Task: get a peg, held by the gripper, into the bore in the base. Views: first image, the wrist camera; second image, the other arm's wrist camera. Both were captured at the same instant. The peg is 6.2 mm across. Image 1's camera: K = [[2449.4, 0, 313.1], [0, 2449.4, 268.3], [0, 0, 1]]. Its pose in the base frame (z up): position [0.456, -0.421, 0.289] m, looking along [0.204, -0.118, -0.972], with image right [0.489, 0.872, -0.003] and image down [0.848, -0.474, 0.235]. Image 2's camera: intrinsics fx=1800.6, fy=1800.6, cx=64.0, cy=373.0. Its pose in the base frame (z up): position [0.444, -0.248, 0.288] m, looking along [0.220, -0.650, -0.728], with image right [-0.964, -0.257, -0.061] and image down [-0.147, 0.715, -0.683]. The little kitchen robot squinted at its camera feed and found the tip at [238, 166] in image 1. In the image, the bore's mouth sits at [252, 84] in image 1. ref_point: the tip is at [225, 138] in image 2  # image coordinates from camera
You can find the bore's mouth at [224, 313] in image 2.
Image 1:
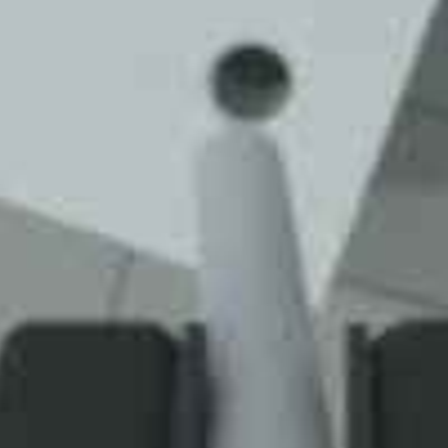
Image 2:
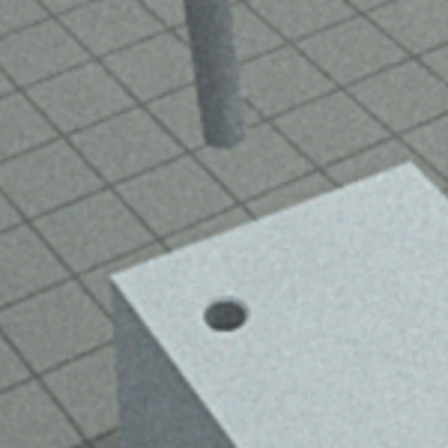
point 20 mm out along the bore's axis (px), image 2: [225, 216]
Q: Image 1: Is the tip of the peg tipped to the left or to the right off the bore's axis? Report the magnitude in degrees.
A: 4 degrees left
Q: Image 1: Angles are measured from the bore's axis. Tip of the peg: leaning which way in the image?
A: Left
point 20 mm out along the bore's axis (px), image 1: [245, 128]
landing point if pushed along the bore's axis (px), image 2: [224, 313]
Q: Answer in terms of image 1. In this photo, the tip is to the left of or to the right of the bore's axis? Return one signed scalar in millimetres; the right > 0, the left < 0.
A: 0.0
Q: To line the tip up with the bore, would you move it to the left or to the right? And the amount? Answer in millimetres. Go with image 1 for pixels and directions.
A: 0.0 mm
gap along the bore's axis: 34.7 mm
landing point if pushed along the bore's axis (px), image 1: [252, 84]
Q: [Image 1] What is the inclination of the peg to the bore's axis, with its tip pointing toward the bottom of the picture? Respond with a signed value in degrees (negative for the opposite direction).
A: -5
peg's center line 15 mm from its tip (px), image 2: [213, 51]
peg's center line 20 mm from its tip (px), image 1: [249, 260]
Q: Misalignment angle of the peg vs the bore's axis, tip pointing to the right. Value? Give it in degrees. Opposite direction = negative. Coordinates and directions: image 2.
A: 6
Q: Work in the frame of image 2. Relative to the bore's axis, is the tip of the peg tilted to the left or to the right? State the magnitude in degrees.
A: 6 degrees right
